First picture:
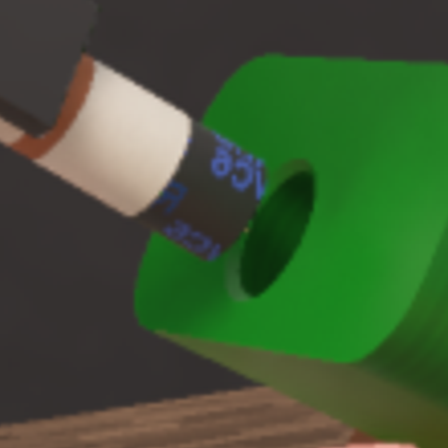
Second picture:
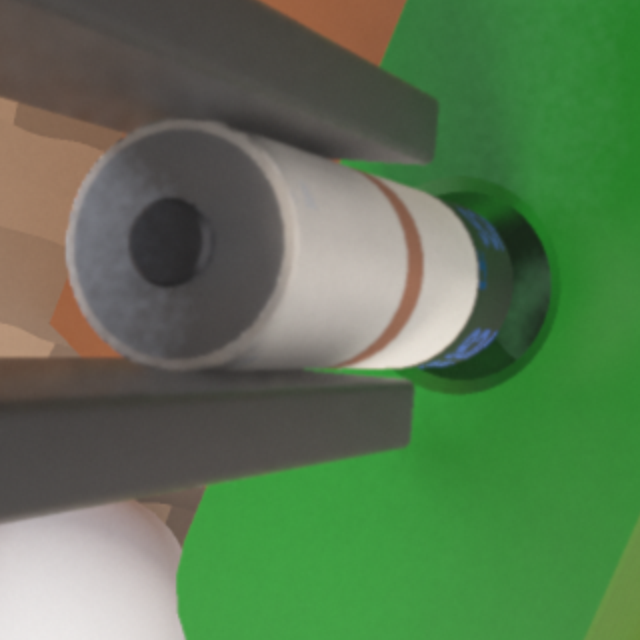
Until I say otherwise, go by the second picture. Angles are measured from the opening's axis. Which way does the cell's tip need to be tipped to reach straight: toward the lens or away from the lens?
Toward the lens, by 5.3°.
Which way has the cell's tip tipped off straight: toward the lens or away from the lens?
Away from the lens, by 5.3°.
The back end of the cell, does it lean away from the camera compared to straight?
No
